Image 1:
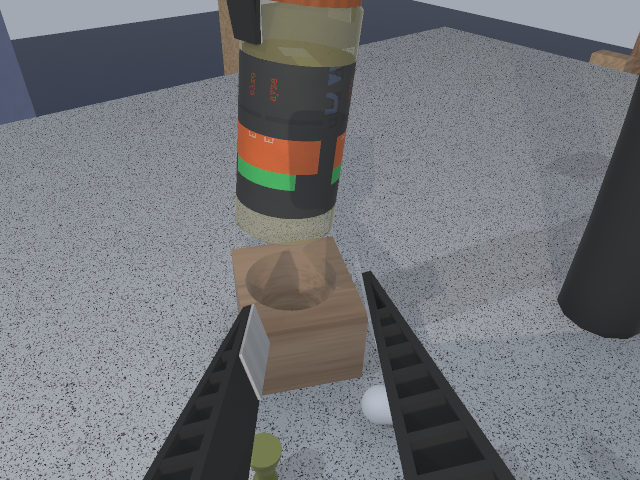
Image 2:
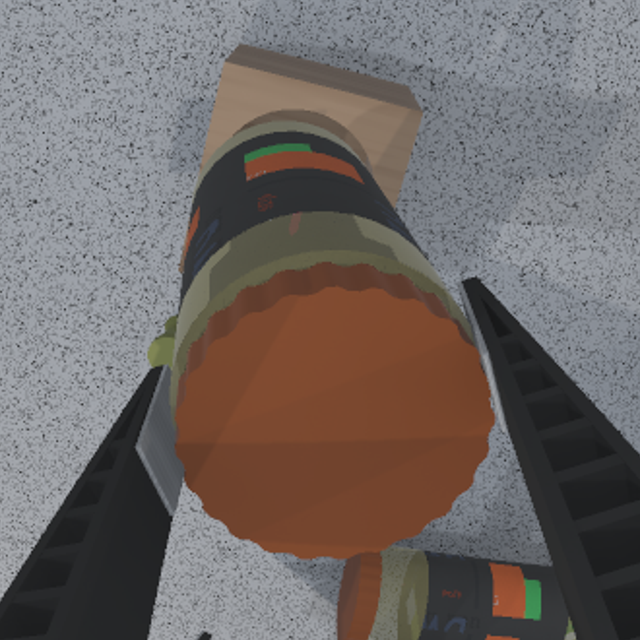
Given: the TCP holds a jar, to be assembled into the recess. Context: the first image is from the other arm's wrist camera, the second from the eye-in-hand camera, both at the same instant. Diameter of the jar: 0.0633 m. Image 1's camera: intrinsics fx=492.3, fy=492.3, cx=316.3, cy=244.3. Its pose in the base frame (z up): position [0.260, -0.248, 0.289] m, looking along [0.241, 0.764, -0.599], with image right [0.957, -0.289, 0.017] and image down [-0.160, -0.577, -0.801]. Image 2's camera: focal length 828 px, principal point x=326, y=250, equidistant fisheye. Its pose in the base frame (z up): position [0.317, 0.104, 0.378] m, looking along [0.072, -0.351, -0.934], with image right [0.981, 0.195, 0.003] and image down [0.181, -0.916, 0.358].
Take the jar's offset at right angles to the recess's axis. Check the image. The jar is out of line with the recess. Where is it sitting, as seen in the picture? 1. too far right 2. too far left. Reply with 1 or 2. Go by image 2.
2
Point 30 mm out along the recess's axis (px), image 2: x=290, y=211
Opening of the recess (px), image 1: x=291, y=278
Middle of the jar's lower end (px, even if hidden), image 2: x=283, y=210
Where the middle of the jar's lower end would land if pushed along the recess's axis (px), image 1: x=285, y=274
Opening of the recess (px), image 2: x=293, y=188

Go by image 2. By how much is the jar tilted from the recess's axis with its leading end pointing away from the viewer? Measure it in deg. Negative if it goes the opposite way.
2

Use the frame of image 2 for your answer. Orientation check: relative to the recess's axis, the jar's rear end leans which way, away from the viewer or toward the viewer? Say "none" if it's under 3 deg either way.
none
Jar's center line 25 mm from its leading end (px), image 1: x=287, y=186
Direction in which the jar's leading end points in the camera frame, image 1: [-0.11, 0.84, 0.53]
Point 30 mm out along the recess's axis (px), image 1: x=290, y=244

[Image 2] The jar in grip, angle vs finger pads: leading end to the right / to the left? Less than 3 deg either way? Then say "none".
Left

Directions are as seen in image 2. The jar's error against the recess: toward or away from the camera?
Toward

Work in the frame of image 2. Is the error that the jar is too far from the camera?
No
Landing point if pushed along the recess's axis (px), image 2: x=288, y=174
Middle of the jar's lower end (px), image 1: x=284, y=221

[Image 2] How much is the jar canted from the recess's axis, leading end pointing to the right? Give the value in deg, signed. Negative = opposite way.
-6

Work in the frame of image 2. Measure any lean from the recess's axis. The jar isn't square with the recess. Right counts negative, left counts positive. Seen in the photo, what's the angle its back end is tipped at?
-6°
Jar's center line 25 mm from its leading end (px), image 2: x=288, y=232

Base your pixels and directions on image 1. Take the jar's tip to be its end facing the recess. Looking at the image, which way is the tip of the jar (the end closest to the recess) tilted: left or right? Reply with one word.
left
